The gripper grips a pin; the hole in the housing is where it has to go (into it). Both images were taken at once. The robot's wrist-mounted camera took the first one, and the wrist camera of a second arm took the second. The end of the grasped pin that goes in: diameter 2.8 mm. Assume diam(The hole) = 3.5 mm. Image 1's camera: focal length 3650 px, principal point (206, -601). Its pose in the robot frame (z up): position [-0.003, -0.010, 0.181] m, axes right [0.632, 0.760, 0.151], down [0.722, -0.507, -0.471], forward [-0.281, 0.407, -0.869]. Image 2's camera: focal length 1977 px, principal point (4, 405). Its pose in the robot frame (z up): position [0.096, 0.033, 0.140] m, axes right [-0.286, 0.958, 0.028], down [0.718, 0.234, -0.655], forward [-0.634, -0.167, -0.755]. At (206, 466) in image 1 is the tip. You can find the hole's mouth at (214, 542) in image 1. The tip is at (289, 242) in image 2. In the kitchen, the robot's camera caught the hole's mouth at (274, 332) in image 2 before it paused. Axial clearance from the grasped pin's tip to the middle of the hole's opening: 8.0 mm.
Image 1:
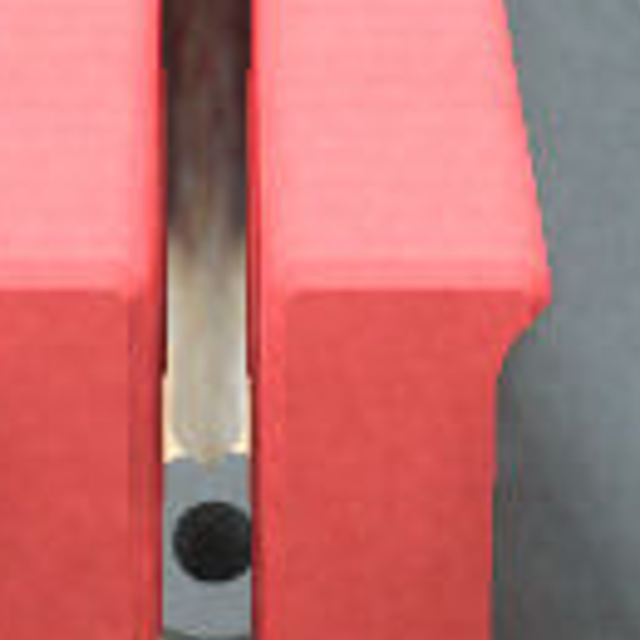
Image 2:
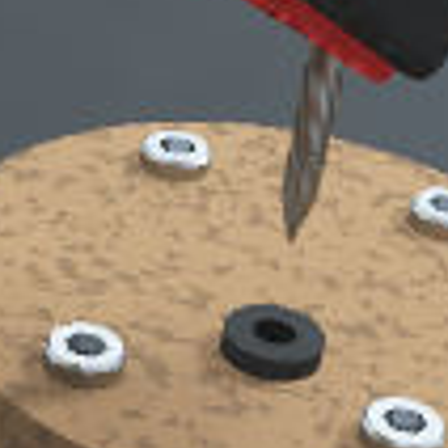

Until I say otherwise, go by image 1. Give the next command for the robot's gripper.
It's lined up and straight, so guide it straight in.
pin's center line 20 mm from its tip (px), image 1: (206, 240)
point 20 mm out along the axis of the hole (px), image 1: (215, 332)
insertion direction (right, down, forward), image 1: [0.00, 0.63, 0.78]
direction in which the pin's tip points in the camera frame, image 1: [0.00, 0.62, 0.78]
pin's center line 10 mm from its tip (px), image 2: (313, 123)
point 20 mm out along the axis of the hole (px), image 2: (323, 99)
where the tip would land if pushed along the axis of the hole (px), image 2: (271, 330)
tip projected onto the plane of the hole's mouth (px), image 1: (206, 544)
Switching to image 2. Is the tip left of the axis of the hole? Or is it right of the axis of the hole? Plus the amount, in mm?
0 mm
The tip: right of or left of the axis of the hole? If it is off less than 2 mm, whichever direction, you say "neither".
neither
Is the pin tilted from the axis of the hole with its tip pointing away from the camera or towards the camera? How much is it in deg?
0 degrees
